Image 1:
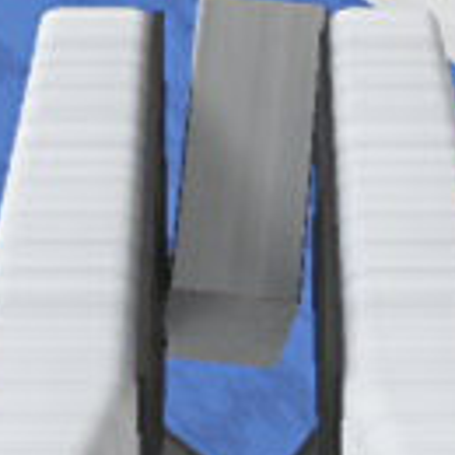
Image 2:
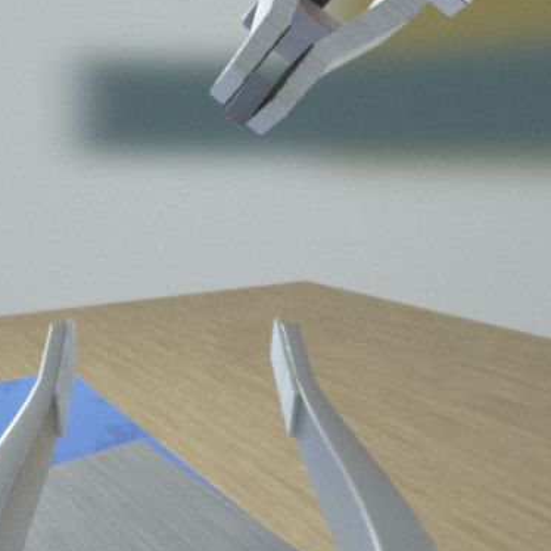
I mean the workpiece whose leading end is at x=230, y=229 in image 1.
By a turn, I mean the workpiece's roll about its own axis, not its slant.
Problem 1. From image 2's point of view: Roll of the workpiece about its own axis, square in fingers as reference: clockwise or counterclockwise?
Counterclockwise
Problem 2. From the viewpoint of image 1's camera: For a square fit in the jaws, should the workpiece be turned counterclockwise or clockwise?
Counterclockwise
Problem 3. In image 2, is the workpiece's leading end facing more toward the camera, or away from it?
Toward
